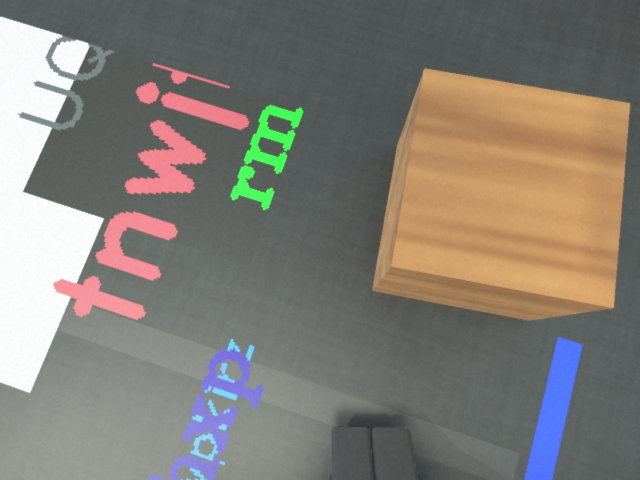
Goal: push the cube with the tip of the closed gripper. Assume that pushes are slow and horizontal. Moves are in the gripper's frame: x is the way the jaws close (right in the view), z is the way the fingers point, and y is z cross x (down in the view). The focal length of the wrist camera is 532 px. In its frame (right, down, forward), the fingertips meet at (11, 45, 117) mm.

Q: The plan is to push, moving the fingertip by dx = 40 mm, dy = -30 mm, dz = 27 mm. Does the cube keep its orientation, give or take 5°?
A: No

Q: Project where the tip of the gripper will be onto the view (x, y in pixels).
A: (539, 266)

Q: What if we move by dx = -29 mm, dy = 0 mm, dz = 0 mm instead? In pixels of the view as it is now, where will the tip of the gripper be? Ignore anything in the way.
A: (238, 441)

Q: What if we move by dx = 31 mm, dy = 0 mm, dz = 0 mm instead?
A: (511, 444)
